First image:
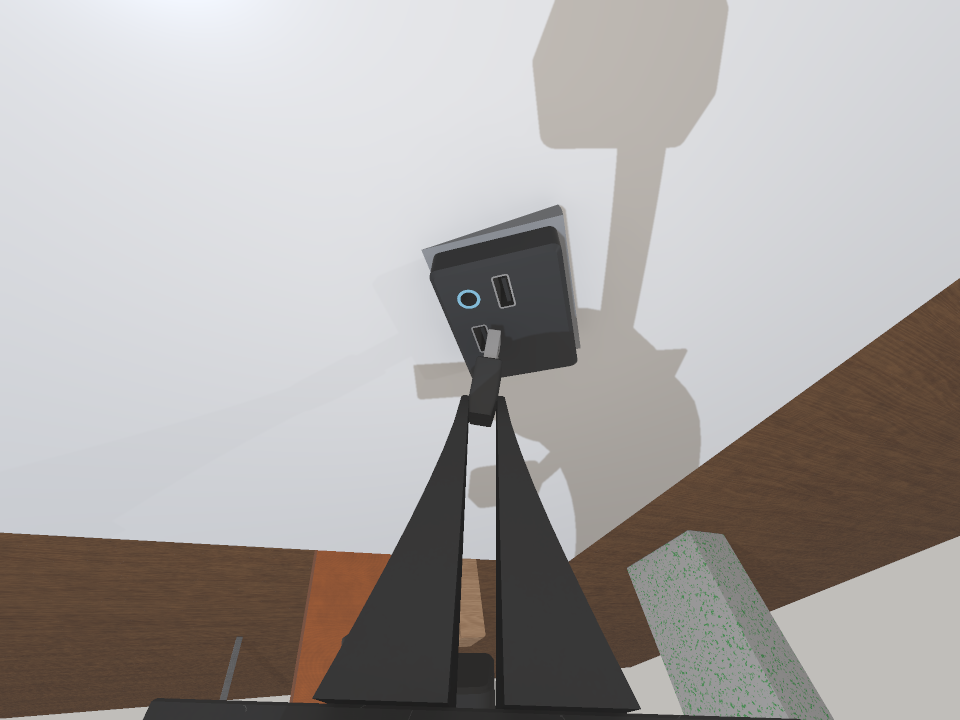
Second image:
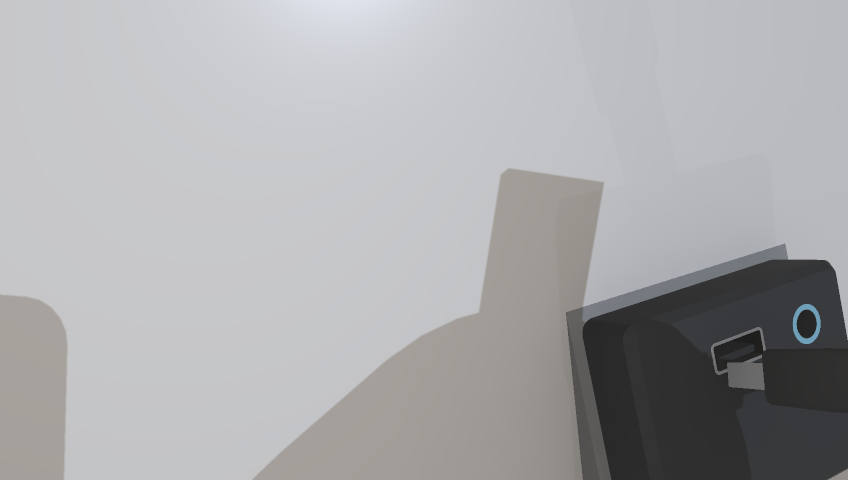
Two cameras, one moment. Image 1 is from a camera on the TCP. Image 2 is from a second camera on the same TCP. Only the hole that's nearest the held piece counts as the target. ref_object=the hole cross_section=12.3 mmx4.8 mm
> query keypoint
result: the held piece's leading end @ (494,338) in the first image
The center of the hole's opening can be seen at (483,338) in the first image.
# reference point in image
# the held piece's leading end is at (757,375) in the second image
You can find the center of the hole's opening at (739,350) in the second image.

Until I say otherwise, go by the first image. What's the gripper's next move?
Tilt the held piece's back end 9 degrees to the right and 17 degrees nearer to the camera, pivoting on its tip. Roll it 16 degrees anticlockwise, as seen from its back end. Shift the held piece 4.3 mm to the left and 2.4 mm further from the camera. Then push it straight in.
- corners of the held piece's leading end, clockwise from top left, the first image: (488,328), (501,330), (500,347), (488,345)
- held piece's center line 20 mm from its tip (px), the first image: (485,386)
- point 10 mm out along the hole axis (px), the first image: (482,357)
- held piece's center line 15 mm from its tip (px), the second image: (815,377)
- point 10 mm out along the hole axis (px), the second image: (788,358)
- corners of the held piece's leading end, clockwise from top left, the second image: (726,362), (787,363), (789,387), (728,387)
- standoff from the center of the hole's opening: 2.1 mm
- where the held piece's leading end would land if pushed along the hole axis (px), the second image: (748,373)
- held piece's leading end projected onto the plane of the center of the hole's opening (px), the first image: (494,334)
